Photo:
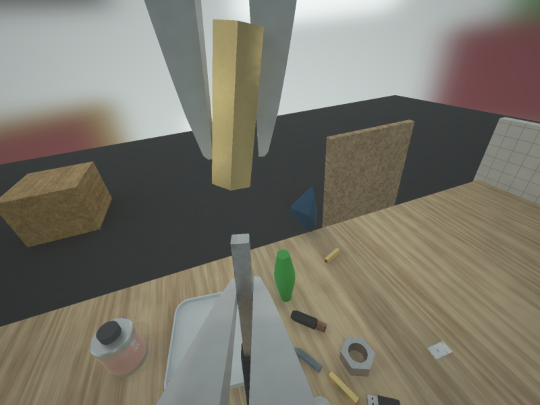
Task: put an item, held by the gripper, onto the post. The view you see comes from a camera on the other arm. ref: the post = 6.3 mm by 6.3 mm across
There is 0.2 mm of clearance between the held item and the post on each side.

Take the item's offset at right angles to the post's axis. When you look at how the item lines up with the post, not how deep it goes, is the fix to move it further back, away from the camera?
Yes

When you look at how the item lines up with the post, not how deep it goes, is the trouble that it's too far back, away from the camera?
No

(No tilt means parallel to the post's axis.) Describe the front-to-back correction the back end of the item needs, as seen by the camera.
Leaning away from the camera

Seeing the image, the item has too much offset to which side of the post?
The left

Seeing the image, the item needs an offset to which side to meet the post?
The right

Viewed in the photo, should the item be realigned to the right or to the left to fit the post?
Right

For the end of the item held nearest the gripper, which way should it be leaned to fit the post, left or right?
left

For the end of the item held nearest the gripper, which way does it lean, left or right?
right
